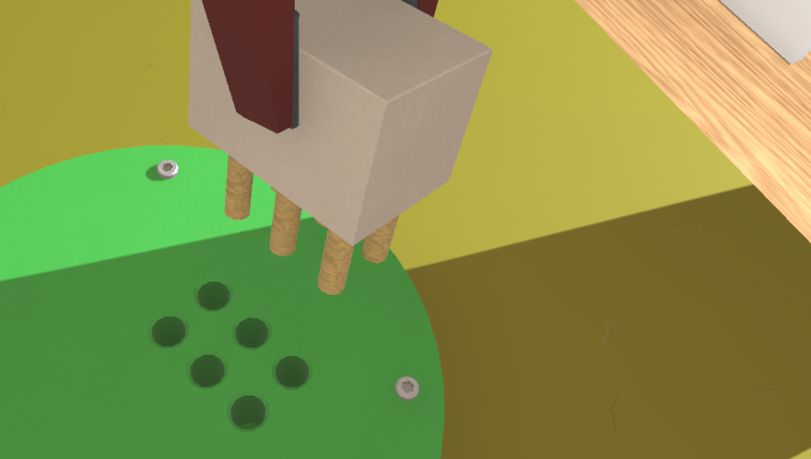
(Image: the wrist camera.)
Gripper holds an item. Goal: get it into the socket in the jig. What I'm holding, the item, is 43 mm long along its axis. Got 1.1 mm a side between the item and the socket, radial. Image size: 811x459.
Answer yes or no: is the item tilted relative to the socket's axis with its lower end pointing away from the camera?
no

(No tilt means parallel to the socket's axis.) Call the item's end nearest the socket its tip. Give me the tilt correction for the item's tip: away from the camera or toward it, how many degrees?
Away from the camera, 14°

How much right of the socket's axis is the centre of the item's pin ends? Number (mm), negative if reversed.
+14

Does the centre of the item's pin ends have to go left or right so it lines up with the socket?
left

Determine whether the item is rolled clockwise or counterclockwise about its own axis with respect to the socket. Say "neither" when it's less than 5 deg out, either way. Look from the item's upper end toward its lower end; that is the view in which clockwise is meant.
neither

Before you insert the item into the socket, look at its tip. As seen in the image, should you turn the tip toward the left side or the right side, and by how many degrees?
The right side, 5 degrees

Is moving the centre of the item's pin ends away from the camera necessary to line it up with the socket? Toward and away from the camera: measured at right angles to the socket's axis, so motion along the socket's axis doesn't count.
no

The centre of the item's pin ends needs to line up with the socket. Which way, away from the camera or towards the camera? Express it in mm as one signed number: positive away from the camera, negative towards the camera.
-13

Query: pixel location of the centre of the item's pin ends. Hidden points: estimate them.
(305, 232)

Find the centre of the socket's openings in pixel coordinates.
(229, 349)

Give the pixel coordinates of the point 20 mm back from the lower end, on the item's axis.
(320, 145)

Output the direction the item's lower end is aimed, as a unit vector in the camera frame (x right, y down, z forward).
[-0.16, 0.72, 0.68]

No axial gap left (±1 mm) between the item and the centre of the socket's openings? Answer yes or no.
no

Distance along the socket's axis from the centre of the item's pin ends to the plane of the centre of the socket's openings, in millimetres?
25 mm

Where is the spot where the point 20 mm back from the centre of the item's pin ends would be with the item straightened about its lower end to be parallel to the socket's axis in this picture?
(311, 165)

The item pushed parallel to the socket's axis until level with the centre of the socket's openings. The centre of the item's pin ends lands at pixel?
(299, 295)
